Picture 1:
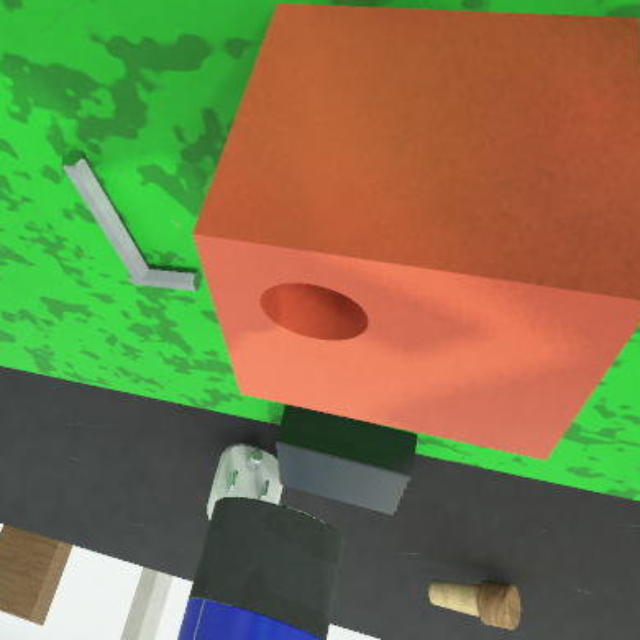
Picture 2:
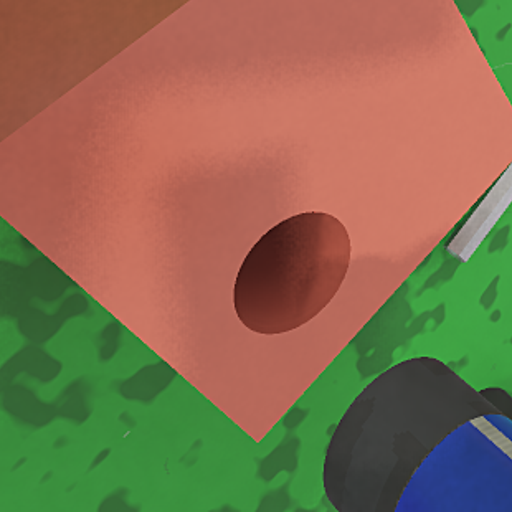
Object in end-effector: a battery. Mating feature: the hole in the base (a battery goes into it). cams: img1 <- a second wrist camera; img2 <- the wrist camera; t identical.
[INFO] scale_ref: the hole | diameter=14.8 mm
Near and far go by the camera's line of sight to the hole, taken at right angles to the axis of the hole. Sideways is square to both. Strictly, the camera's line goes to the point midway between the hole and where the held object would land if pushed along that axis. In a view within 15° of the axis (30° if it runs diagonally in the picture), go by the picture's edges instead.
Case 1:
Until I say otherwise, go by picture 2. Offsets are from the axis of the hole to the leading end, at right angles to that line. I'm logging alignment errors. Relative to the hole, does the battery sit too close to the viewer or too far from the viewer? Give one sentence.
It sits too close to the viewer.
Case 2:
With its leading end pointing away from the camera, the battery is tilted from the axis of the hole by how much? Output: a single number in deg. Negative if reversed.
0
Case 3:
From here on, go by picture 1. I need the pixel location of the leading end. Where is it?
[279, 519]
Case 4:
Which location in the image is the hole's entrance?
[313, 313]
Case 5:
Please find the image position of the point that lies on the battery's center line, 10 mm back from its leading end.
[256, 618]
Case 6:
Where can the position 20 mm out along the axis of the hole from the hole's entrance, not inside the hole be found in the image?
[279, 454]
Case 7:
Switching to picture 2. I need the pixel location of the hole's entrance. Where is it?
[295, 272]
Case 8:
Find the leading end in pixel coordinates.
[391, 431]
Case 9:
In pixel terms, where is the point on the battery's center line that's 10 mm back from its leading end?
[456, 496]
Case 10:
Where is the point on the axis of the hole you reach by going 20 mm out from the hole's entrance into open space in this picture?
[388, 356]
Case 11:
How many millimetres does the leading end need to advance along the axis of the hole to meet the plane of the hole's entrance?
28.4 mm
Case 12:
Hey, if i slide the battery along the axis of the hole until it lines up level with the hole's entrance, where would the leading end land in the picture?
[253, 293]
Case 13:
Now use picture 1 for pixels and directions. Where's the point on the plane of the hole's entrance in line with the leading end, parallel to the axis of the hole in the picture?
[329, 298]
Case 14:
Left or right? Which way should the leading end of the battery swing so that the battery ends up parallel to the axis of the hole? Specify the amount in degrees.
0 deg
